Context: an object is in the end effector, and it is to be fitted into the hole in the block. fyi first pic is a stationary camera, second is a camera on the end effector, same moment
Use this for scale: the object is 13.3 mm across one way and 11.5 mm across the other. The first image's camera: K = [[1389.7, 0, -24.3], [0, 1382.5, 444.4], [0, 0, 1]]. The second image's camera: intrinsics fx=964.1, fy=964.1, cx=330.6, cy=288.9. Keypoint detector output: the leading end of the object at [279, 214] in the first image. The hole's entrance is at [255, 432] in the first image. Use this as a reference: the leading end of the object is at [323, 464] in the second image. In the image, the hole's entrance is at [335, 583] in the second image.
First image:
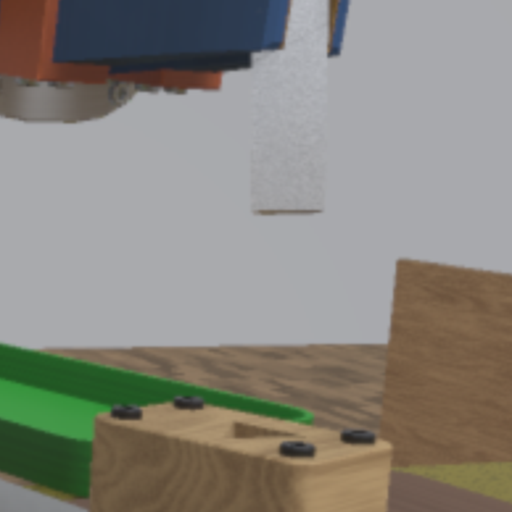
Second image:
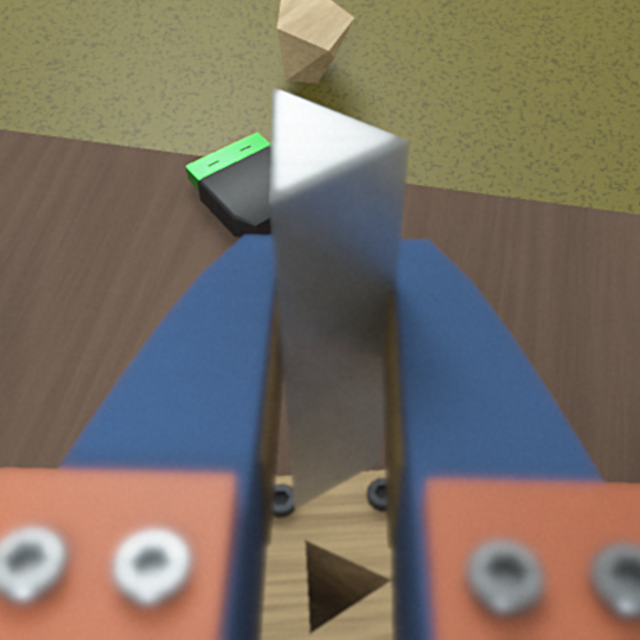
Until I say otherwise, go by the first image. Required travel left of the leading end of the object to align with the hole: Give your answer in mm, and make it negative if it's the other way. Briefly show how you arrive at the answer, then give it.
Leading end at [279, 214], hole at [255, 432]
Gap along the axis ≈ 38.6 mm
Pushed straight in, it lands at [261, 431]
Its miss has a component of 6.7 px right
Scale that way ≈ 5.71 px/mm
Offset = 6.7 / 5.71 = 1.2 mm
Answer: +1.2
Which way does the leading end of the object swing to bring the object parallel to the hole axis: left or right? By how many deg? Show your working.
Leading end at [279, 214]
20 mm back along its center line: [280, 96]
If it were straight, that would be at [288, 95]
The difference has a component of 8.0 px left
At about 5.99 px/mm, that's 8.0 / 5.99 = 1.3 mm
Its top leans asin(1.3 / 20) = 4° that way, so its leading end points right
Answer: Left, 4°
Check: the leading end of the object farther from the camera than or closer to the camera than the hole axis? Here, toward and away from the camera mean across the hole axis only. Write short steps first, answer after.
The first image: leading end at [279, 214], hole at [255, 432]
The second image: leading end at [323, 464], hole at [335, 583]
Let g be the gap along the axis, d the offset away from the first image's camera, and s the offset to the right in the first image
s ≈ 1.2 mm
In the first image it looks 38.1 mm out along the axis: 0.98 g + 0.19 d = 38.1
In the second image it looks -1.8 mm across the axis (right is positive): -0.77 d - 0.64 s = -1.8
Solving: g = 38.6 mm, d = 1.3 mm
Answer: Farther
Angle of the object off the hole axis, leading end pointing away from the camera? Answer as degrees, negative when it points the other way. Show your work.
If it were straight, the object would be seen about 88° from end-on
It's seen about 91° from end-on
Its top leans 91 - 88 = 3° farther from the camera, so its leading end points closer to the camera
Answer: -3
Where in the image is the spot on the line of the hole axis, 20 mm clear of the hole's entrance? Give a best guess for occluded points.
[263, 320]
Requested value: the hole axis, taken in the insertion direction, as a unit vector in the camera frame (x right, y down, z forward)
[-0.03, 0.98, 0.21]
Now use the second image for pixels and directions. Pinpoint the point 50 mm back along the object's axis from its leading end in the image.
[319, 232]
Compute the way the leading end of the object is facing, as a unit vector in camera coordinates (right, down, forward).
[0.00, 0.58, 0.81]
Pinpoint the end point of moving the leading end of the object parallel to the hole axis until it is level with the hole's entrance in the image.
[324, 583]
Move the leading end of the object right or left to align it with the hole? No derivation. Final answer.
Right
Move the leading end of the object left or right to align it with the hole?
Right
